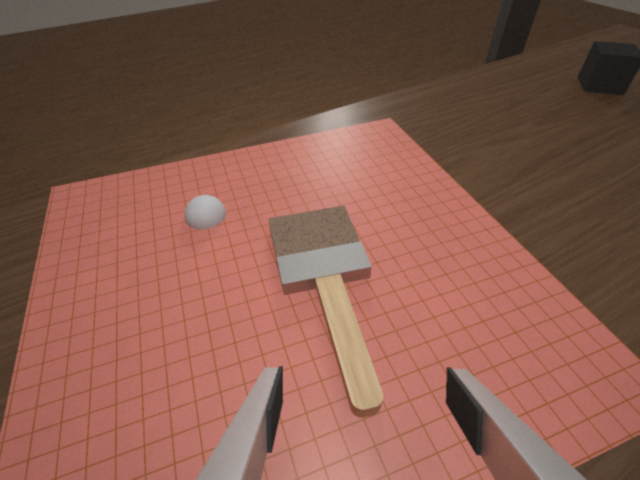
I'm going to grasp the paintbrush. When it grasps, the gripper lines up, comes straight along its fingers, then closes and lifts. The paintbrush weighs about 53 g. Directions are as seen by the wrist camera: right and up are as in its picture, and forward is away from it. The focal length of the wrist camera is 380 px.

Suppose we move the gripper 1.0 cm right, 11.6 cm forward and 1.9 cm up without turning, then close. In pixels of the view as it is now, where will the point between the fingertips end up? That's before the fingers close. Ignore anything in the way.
(359, 286)

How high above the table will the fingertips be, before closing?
2.6 cm

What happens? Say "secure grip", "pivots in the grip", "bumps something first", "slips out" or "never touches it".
never touches it

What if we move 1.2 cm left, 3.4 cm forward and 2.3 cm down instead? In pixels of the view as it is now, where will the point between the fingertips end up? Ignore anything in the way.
(326, 407)

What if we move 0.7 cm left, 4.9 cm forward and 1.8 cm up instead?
(337, 305)
